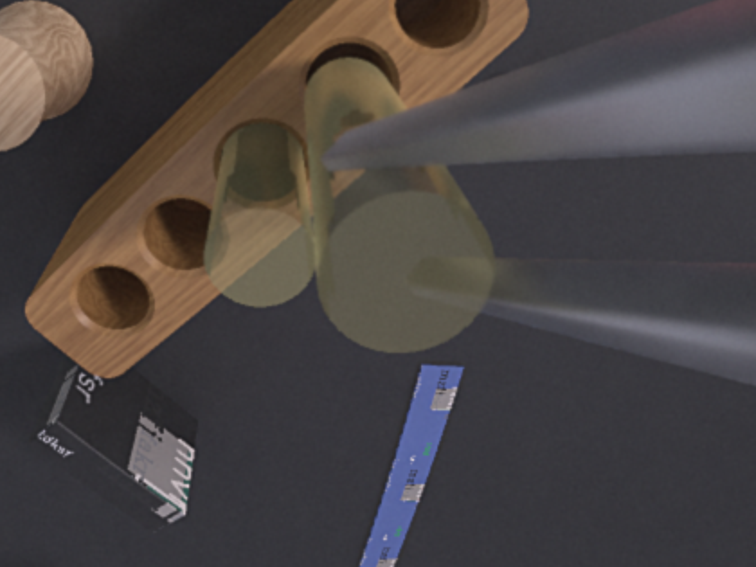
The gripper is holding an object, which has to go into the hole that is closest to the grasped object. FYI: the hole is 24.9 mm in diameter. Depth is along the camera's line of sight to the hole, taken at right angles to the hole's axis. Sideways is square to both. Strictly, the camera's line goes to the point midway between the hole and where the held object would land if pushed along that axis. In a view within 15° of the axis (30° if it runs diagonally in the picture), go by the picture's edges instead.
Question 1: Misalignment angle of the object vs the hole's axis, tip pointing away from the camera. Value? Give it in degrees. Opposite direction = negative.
3

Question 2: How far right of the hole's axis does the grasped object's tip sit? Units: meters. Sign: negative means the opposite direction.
-0.0019

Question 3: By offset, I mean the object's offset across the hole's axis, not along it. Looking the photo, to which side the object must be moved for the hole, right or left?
Right

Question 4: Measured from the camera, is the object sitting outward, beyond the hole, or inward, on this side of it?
Outward

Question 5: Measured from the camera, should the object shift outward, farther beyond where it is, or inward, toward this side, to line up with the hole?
Inward

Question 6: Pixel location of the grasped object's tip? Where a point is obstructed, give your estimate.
[348, 101]

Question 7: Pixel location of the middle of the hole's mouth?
[349, 87]

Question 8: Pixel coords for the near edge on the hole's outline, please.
[332, 47]

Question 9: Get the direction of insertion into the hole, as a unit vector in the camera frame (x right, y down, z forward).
[0.07, -0.42, 0.90]

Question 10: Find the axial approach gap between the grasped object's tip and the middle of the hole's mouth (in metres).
0.0062 m

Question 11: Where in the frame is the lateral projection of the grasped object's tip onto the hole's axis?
[352, 92]

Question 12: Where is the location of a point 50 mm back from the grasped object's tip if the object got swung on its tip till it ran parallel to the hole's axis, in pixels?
[374, 166]

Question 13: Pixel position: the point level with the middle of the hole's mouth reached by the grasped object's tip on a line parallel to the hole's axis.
[345, 95]

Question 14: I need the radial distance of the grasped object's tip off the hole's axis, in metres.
0.0026 m
